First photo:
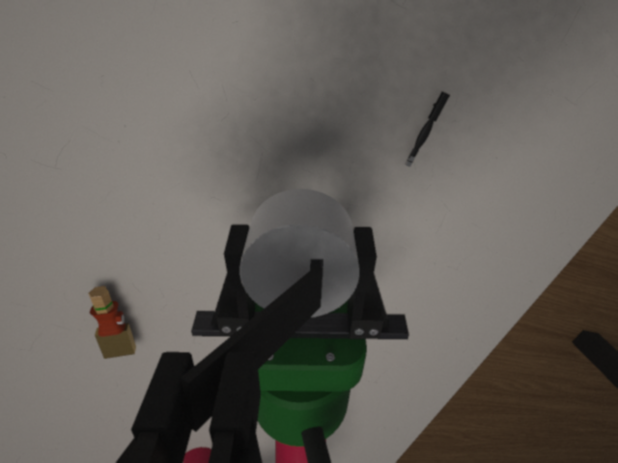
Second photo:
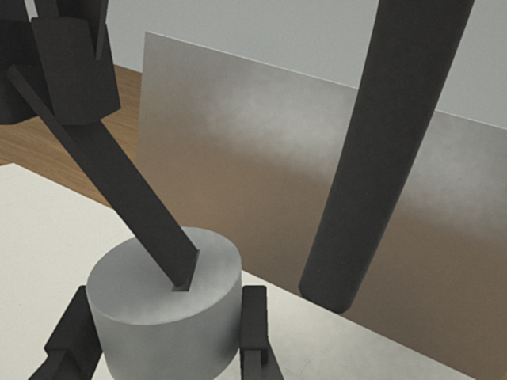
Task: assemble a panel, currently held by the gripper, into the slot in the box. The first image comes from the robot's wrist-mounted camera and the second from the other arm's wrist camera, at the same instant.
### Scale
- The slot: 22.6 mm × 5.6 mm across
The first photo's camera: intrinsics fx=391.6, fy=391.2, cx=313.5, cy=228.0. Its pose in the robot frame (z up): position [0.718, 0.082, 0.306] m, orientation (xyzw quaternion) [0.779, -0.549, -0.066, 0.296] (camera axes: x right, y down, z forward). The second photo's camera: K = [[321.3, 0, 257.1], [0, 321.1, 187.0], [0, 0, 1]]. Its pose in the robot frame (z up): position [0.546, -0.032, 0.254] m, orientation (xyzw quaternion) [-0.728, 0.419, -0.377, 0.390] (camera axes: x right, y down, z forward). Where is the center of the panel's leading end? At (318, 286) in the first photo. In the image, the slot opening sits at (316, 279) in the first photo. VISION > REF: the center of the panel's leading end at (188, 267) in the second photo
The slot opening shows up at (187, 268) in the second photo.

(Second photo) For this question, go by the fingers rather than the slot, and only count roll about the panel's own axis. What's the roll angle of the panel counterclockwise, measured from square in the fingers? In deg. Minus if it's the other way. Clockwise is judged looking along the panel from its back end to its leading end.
-2
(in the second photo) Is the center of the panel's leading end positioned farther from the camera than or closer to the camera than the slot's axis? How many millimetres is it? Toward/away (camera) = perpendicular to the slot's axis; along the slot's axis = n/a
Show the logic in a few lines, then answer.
The second photo: leading end at (188, 267), slot at (187, 268)
The first photo: leading end at (318, 286), slot at (316, 279)
Let g be the gap along the axis, d the offset away from the second photo's camera, and s the offset to the right in the second photo
s ≈ 0.5 mm
In the second photo it looks 0.2 mm out along the axis: 0.79 g + 0.61 d = 0.2
In the first photo it looks 3.0 mm out along the axis: 0.64 g - 0.75 d - 0.18 s = 3.0
Solving: g = 2.1 mm, d = -2.4 mm
Answer: 2.4 mm closer
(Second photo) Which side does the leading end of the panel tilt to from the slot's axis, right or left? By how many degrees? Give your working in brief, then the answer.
Leading end at (188, 267)
50 mm back along its center line: (92, 142)
If it were straight, that would be at (172, 121)
The difference has a component of 88.5 px left
At about 3.7 px/mm, that's 88.5 / 3.7 = 23.9 mm
Its back end leans asin(23.9 / 50) = 29° that way, so its leading end points right
Answer: 29° right
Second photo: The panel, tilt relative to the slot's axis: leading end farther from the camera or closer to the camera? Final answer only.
closer
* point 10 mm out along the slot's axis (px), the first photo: (316, 295)
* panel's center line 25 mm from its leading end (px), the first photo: (285, 316)
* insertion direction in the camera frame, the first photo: [0.00, -0.53, 0.85]
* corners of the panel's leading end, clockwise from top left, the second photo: (190, 254), (198, 250), (185, 283), (176, 288)
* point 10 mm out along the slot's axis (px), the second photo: (184, 244)
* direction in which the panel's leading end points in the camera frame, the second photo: [0.52, 0.81, 0.26]
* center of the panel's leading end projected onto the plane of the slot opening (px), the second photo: (189, 272)
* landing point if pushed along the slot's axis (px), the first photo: (318, 283)
